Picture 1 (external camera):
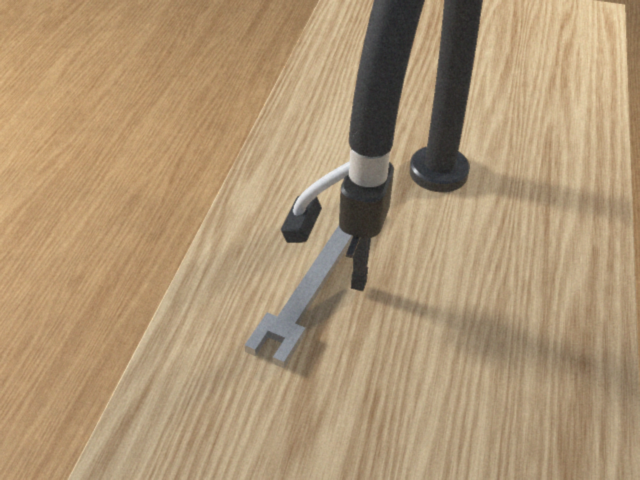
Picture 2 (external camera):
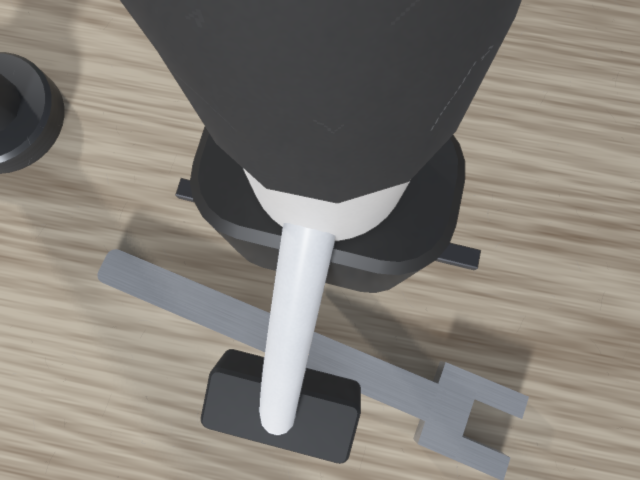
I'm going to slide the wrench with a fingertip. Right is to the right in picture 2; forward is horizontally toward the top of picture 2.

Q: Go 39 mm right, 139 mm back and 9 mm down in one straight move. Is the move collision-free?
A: No.
